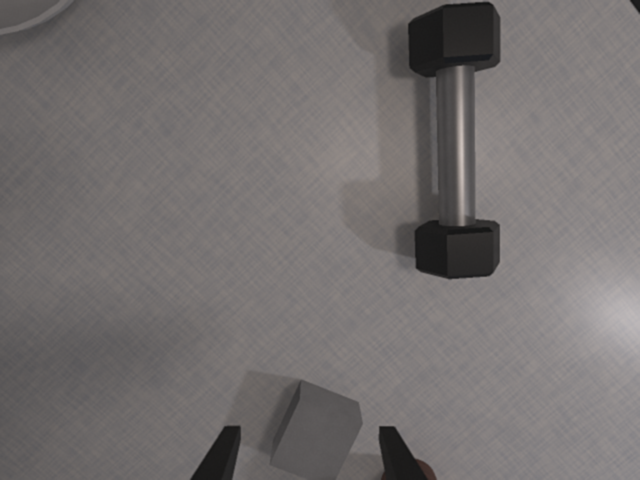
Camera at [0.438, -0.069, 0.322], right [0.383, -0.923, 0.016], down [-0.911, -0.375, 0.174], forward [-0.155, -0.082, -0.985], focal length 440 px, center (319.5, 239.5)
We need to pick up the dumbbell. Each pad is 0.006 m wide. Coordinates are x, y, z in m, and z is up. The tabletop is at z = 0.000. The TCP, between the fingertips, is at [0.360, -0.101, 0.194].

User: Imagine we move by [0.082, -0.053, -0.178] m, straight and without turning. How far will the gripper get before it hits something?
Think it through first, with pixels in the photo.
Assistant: Path of the gripper's tip: [310, 432] to [425, 205]
Height above the table: 0.194 m to 0.017 m
After 0.167 m, a finger hits the dumbbell at [455, 229].
Answer: About 0.167 m

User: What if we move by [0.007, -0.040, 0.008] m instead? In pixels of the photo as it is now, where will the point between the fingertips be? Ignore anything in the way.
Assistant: [440, 474]

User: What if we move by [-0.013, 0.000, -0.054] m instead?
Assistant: [300, 382]

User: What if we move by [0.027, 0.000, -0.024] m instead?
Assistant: [338, 330]

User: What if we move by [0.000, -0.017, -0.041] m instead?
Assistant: [348, 386]

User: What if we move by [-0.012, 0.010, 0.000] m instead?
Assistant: [266, 453]

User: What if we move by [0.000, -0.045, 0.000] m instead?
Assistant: [438, 479]

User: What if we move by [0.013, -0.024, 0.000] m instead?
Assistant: [394, 424]
